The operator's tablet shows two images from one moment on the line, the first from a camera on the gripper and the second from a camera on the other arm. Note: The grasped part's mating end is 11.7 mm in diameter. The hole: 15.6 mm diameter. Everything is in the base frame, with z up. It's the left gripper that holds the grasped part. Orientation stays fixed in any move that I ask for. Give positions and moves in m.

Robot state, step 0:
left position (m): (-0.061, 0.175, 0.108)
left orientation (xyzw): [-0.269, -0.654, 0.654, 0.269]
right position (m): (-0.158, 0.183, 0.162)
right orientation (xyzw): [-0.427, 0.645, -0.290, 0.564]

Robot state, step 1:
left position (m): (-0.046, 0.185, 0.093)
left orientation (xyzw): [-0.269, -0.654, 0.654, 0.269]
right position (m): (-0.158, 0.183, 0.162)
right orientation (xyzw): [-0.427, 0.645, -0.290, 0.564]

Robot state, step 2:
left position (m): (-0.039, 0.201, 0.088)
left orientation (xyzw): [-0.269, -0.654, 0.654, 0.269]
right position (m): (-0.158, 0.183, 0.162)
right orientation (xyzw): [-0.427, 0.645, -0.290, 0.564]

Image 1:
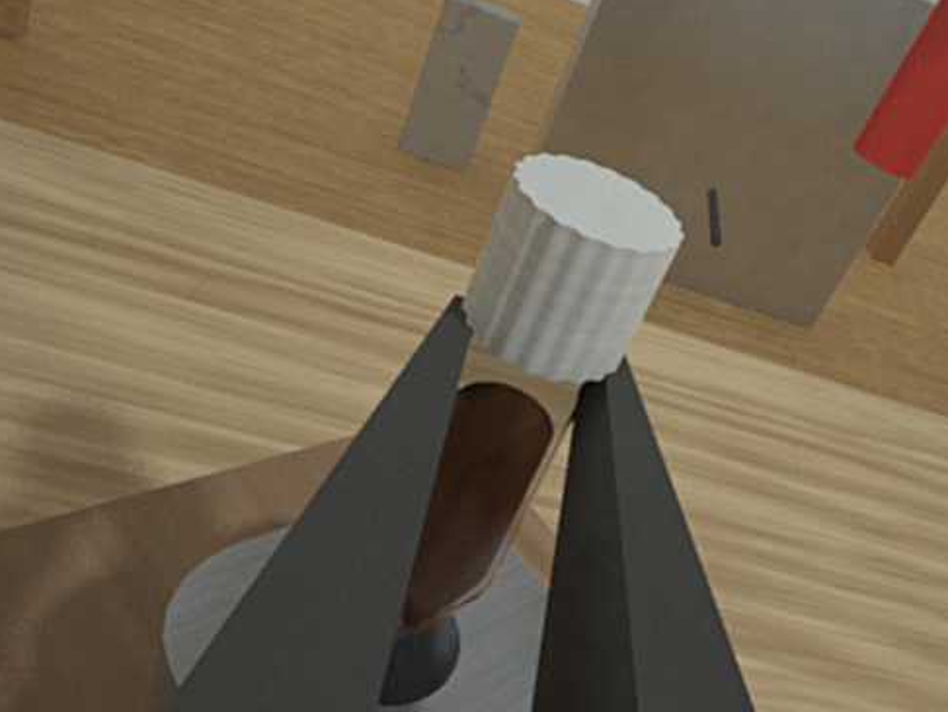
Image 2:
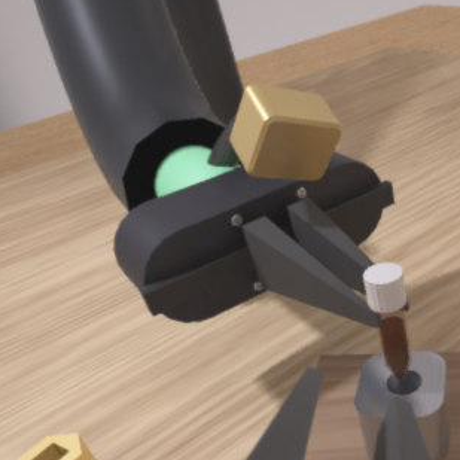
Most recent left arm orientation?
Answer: [-0.269, -0.654, 0.654, 0.269]
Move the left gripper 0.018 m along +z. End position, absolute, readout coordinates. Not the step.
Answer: (-0.039, 0.201, 0.106)
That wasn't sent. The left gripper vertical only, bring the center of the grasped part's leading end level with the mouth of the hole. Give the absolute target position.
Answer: (-0.039, 0.201, 0.085)
